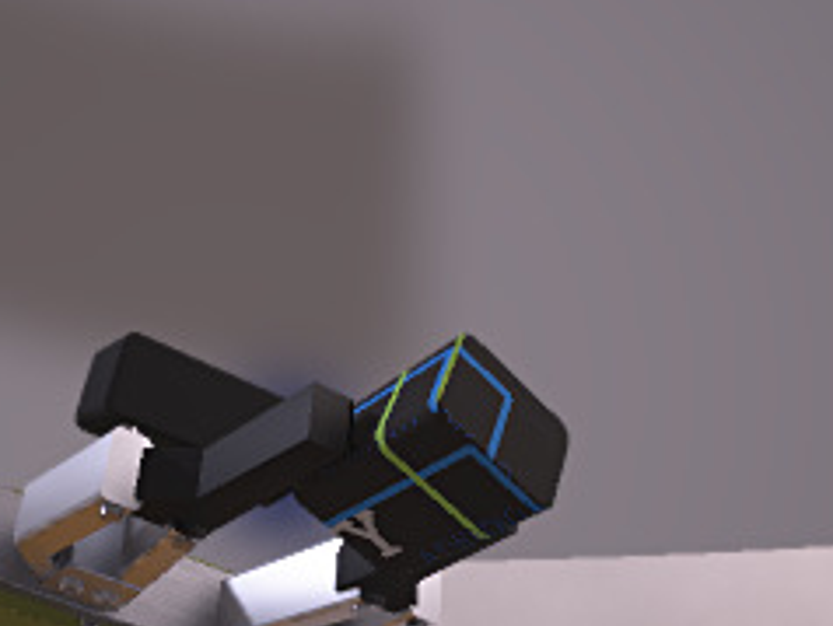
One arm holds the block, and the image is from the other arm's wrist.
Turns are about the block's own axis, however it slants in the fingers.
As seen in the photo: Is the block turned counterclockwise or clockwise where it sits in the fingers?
clockwise

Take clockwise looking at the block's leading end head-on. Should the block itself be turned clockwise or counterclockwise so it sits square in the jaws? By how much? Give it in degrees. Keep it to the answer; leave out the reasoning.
20° counterclockwise

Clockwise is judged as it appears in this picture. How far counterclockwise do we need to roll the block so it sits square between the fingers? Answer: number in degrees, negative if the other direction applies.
20
